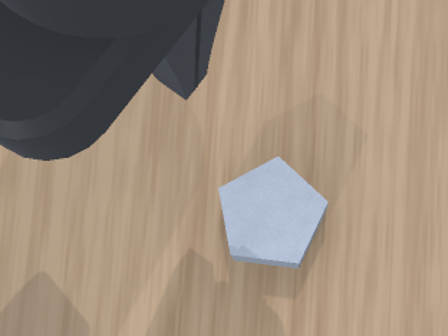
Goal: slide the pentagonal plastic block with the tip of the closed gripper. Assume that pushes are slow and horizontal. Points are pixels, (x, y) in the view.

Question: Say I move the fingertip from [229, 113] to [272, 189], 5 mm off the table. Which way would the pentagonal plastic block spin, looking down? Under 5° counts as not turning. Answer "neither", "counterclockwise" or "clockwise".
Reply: clockwise
